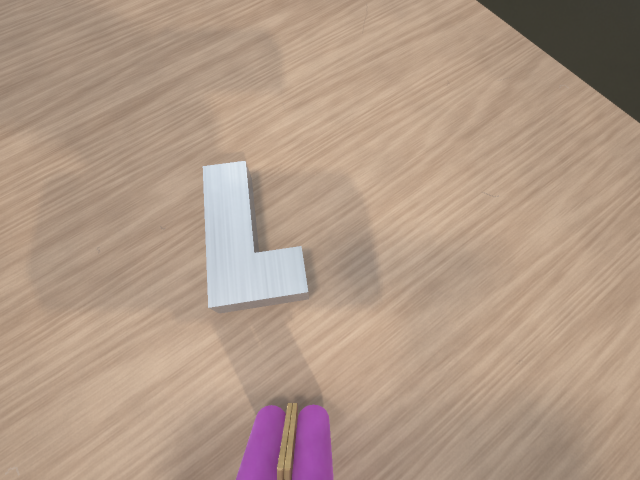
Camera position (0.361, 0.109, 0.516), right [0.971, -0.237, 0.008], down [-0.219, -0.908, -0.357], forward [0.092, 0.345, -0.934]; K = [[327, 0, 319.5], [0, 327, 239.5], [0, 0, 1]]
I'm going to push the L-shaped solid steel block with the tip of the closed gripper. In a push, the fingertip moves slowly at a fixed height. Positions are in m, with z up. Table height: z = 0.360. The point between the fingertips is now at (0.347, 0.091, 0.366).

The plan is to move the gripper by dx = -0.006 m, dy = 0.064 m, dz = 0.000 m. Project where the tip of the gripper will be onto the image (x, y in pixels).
(252, 273)

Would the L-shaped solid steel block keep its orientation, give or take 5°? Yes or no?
Yes
